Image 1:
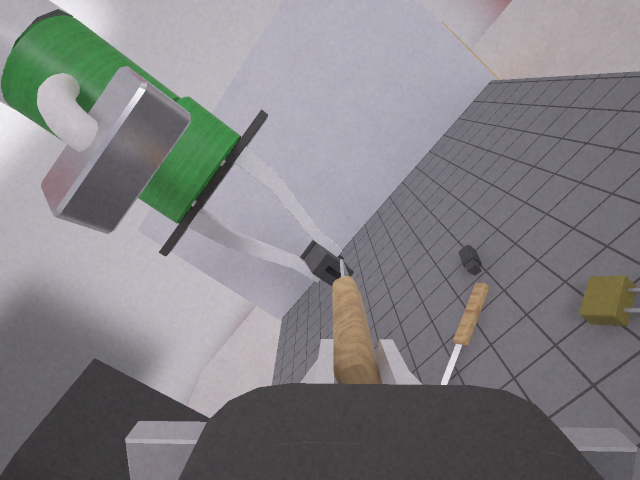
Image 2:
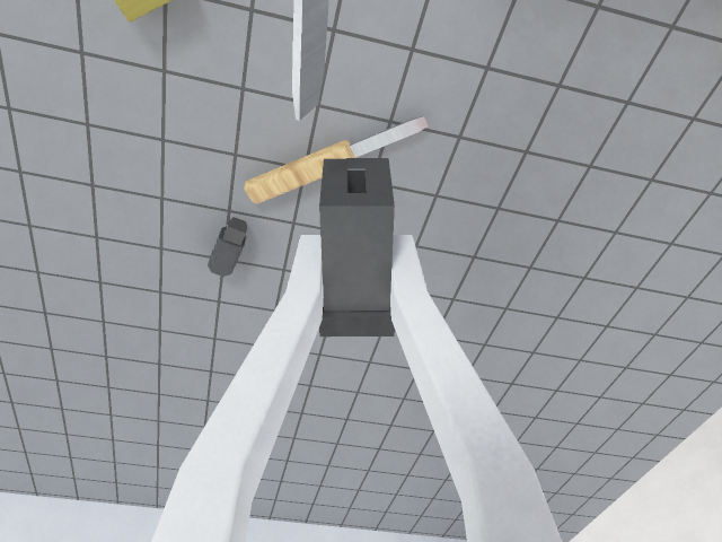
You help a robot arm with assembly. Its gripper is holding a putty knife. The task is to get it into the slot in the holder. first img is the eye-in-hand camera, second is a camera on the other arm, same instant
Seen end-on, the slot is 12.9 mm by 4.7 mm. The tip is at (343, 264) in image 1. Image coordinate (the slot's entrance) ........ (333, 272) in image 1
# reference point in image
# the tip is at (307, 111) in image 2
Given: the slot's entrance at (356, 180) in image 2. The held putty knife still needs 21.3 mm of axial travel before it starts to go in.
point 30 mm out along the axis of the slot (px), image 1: (344, 287)
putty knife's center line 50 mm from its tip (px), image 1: (346, 288)
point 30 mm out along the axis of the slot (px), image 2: (356, 64)
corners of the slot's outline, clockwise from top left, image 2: (347, 169), (364, 169), (365, 192), (347, 192)
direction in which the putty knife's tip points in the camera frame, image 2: [-0.11, 0.65, 0.76]
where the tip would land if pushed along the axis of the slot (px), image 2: (311, 193)
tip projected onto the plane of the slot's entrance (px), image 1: (335, 255)
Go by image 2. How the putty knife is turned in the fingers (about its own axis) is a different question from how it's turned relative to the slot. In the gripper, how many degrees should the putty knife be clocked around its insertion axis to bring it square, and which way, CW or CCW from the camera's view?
23° CW
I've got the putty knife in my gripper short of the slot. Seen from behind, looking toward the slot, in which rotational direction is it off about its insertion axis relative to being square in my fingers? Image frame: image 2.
Counter-clockwise
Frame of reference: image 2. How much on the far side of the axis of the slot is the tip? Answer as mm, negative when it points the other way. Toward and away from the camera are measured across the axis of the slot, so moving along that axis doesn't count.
-6.4
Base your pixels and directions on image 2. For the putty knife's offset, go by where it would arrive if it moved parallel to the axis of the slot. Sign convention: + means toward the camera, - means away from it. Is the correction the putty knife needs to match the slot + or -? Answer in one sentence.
The correction is -.
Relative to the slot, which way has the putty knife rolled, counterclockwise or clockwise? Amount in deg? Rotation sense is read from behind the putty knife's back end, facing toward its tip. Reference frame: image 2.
clockwise, 29 degrees
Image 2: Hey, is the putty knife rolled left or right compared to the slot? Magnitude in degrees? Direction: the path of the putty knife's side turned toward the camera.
left, 29 degrees
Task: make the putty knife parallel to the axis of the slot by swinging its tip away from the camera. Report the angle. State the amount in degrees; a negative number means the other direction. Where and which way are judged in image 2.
-13
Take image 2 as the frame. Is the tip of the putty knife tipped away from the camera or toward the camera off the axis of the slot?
away
